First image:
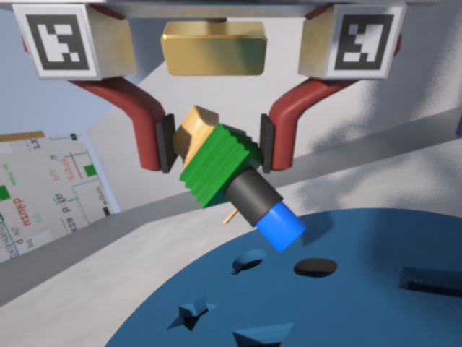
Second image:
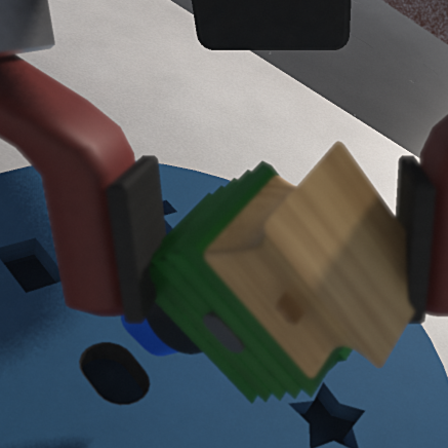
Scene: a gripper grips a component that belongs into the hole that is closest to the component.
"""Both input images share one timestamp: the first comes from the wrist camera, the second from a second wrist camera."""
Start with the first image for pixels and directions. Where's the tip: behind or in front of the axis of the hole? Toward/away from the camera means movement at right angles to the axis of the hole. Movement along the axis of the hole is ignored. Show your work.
The first image: tip at (293, 240), hole at (314, 267)
The second image: tip at (149, 325), hole at (114, 372)
Let g be the gap along the axis, d the offset away from the first image's camera, and s the offset to the right in the first image
s ≈ -3.3 mm
In the first image it looks 8.8 mm out along the axis: 0.86 g + 0.51 d + 0.01 s = 8.8
In the second image it looks 9.3 mm out along the axis: 0.59 g - 0.8 d + 0.13 s = 9.3
Solving: g = 12.2 mm, d = -3.2 mm
Final answer: In front
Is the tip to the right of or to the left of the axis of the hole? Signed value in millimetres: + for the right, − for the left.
-3.3
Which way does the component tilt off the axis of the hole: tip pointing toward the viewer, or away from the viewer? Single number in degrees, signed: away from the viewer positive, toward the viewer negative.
-22
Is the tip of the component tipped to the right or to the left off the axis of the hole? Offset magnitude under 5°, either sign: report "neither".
Right
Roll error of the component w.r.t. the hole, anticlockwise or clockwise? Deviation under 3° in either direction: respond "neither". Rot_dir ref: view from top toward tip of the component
Anticlockwise
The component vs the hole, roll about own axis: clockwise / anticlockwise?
Anticlockwise
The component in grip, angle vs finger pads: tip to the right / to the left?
Right
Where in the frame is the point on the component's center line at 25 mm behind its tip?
(241, 183)
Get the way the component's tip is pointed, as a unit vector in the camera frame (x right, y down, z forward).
[0.64, 0.69, -0.33]
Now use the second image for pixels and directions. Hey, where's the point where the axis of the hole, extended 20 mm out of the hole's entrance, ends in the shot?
(132, 302)
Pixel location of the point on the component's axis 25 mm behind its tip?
(224, 299)
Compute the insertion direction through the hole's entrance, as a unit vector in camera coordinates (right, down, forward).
[-0.36, 0.63, 0.69]
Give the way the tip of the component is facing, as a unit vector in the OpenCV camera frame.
[-0.64, 0.16, 0.75]
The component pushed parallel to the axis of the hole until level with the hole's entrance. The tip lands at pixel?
(137, 365)
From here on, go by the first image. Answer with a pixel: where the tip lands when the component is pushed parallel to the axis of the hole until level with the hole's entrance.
(306, 275)
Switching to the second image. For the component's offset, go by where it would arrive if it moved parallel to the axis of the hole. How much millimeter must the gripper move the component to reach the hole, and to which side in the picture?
3.7 mm to the left
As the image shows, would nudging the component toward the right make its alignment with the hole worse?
Yes
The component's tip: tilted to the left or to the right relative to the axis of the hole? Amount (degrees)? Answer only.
21° left
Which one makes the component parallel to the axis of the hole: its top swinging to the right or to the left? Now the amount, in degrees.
21° left
